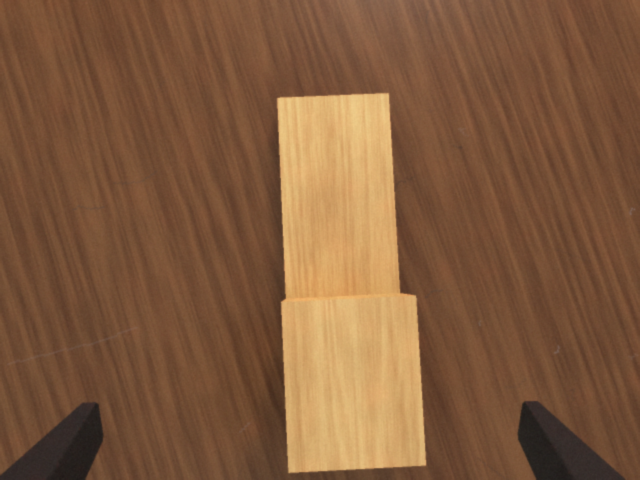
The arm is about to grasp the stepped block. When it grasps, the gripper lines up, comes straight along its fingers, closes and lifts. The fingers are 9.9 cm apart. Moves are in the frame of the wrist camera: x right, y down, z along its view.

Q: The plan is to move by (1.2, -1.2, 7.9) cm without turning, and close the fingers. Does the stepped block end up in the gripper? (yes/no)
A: yes
